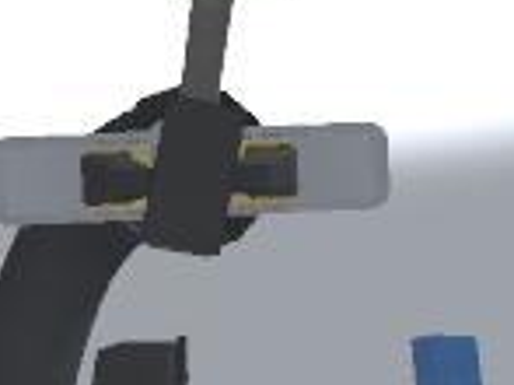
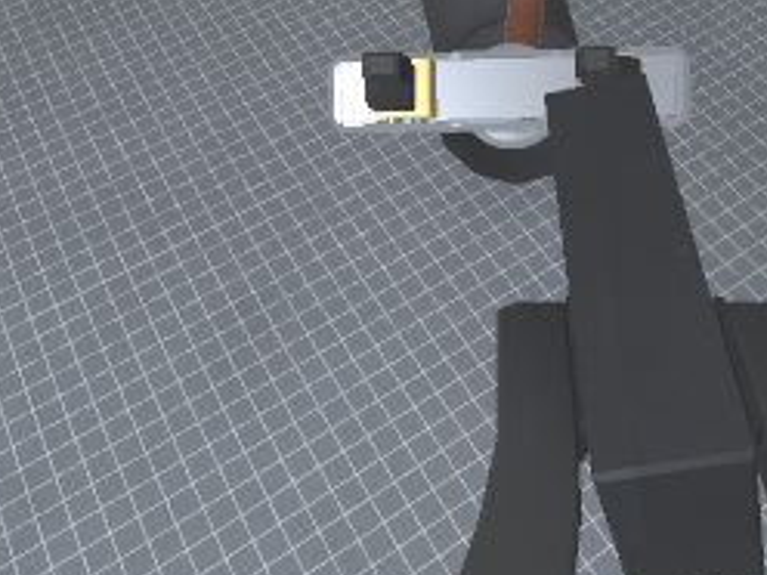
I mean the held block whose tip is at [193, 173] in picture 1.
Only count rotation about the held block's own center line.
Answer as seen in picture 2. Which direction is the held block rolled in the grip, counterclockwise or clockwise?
counterclockwise
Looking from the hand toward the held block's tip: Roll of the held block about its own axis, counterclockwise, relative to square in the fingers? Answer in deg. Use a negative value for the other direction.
14
